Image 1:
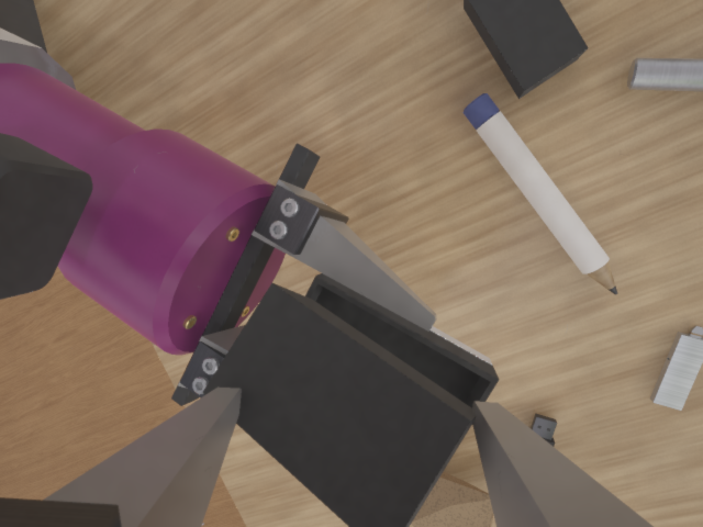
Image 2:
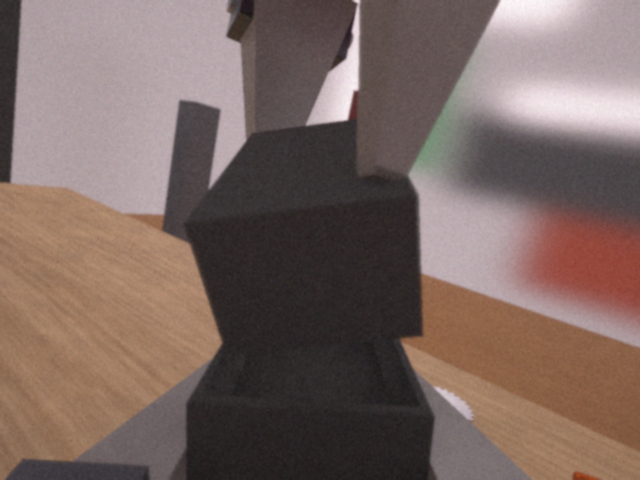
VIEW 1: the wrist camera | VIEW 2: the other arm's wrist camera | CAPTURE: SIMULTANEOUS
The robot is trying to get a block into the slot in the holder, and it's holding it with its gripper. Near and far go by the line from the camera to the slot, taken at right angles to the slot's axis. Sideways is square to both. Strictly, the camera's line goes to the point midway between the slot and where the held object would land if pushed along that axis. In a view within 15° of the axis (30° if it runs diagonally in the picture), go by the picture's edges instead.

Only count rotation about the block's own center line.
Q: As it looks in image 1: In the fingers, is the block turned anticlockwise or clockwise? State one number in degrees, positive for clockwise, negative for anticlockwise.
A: 31

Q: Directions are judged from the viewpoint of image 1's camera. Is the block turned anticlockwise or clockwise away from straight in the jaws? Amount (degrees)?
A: clockwise, 31 degrees

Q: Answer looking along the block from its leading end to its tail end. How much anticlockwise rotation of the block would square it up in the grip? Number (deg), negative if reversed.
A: -31

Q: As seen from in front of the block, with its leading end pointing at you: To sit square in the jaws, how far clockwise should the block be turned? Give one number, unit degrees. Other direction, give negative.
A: 31
